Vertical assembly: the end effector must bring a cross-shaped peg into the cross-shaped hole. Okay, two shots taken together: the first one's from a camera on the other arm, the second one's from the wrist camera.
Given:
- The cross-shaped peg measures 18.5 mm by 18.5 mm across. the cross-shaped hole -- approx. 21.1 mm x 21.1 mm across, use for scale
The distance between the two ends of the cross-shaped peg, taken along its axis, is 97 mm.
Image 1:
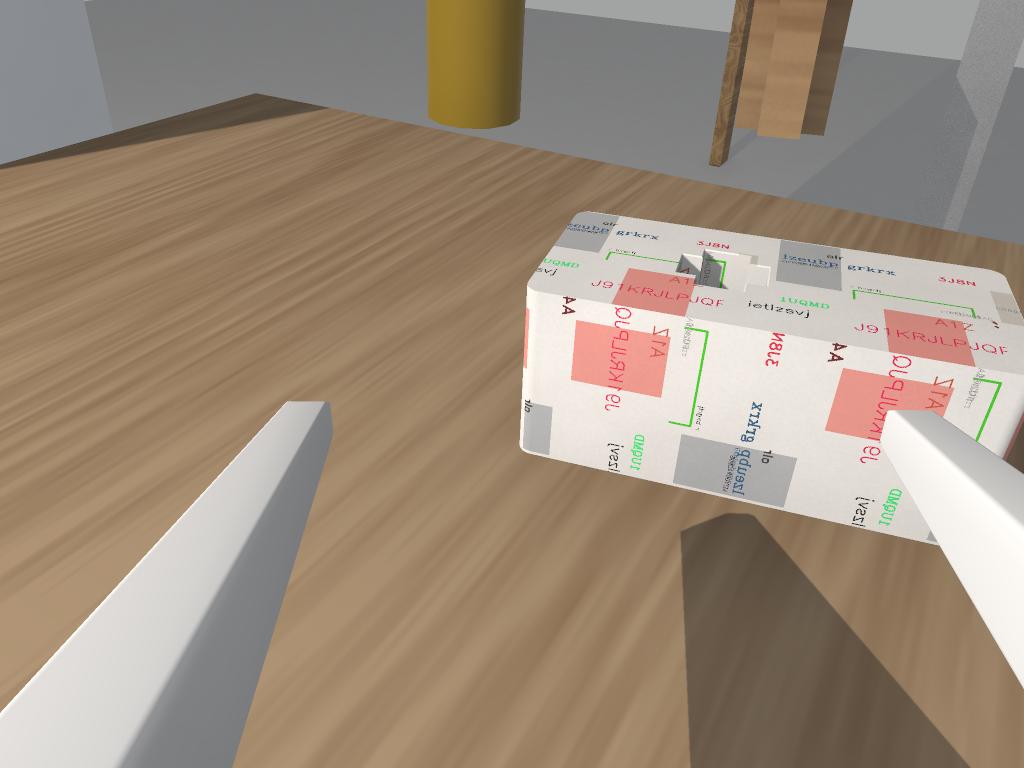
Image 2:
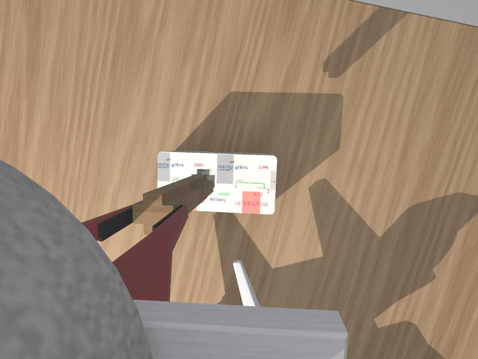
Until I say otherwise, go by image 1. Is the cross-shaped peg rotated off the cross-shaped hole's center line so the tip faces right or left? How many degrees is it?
right, 1°
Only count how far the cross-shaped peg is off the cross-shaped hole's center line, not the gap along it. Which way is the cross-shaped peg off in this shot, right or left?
It's off to the right.
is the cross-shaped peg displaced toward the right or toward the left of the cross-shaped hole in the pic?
toward the right
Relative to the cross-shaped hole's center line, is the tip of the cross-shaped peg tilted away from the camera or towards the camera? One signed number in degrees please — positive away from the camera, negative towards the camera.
-1
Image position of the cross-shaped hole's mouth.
(723, 269)
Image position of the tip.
(778, 126)
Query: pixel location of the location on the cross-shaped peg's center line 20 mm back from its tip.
(797, 28)
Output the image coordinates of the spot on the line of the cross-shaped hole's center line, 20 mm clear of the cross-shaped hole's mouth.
(738, 189)
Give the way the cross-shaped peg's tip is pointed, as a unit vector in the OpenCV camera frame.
[-0.02, 0.85, 0.52]
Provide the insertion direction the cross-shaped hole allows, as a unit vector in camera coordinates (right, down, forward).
[-0.03, 0.84, 0.54]
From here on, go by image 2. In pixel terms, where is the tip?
(201, 186)
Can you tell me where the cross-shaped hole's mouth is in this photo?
(203, 180)
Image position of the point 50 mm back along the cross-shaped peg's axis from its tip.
(183, 196)
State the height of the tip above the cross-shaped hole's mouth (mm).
34.8 mm
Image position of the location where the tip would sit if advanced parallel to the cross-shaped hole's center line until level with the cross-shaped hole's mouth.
(209, 180)
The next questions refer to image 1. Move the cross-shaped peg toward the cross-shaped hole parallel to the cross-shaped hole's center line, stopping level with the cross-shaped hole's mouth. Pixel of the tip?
(748, 272)
